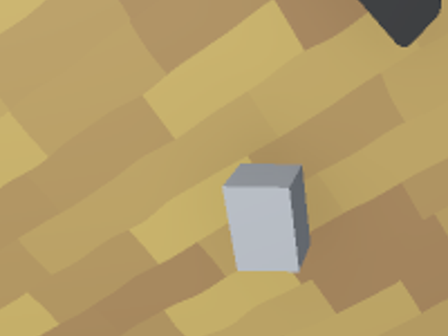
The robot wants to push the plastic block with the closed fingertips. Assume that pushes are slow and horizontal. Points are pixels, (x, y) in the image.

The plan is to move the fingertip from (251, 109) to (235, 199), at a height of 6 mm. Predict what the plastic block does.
It slides, and turns counterclockwise by about 30° (seen from above).
